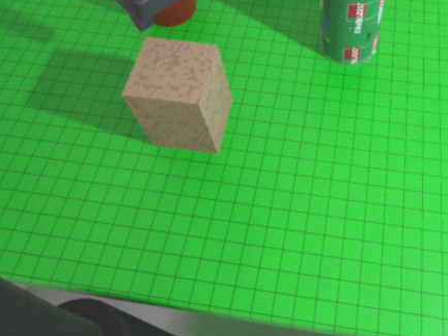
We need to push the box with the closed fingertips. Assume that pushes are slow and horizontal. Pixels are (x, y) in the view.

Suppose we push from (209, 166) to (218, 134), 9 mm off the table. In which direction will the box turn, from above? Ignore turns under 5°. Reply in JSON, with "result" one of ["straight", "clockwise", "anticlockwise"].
{"result": "anticlockwise"}
